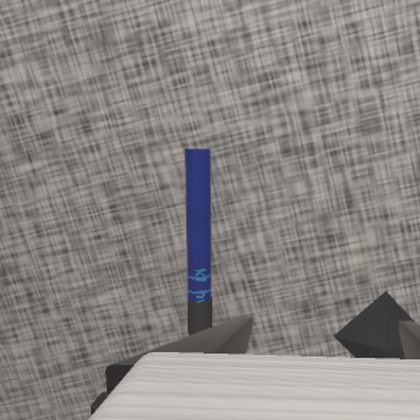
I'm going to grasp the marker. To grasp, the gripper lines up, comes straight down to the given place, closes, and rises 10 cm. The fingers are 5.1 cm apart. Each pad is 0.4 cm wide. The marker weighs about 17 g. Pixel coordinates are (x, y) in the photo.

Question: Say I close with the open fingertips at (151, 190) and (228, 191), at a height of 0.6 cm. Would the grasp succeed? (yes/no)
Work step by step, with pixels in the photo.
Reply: Way in: clear.
The fingers overlap it by 1.0 cm from their tips.
Width at the pads: 1.5 cm
Once gripped, the pads press on it head-on.
Weight: about 17 g
Center of mass: (199, 255), 4.3 cm horizontally from the middle of where it's gripped
The pads can hold that.
Answer: yes
